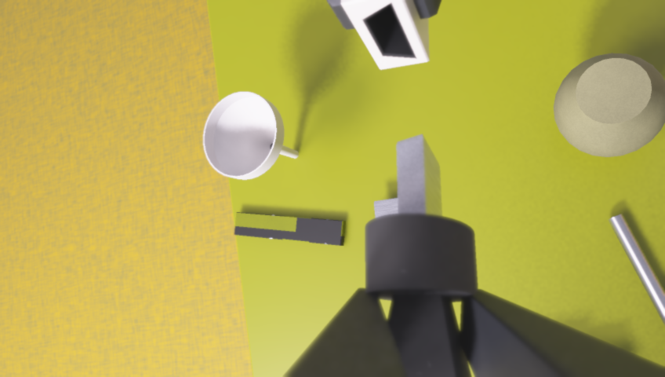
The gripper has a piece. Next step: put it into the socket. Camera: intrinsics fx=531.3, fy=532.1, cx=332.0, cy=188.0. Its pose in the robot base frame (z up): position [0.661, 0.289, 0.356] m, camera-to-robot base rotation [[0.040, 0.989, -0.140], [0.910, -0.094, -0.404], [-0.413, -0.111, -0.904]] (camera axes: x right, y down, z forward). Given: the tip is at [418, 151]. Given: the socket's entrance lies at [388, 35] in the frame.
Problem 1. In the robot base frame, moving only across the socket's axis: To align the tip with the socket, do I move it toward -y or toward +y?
-y
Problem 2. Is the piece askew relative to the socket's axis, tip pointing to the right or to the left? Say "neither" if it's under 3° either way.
neither
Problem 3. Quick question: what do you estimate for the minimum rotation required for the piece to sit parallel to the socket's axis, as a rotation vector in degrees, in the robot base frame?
[0, -2, -1]
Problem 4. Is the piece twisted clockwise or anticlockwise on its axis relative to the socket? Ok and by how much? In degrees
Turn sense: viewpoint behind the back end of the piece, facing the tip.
1° clockwise
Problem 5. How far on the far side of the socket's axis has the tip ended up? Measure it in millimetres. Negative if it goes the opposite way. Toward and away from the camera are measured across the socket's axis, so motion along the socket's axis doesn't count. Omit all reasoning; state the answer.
1.6
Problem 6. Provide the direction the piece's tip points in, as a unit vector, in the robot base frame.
[-0.99, -0.01, -0.14]
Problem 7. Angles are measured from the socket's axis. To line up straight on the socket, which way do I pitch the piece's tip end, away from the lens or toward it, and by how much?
Away from the lens, 2°
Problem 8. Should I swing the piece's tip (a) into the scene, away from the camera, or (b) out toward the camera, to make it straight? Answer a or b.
a
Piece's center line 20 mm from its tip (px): [421, 245]
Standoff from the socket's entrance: 27.3 mm
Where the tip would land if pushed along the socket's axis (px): [416, 38]
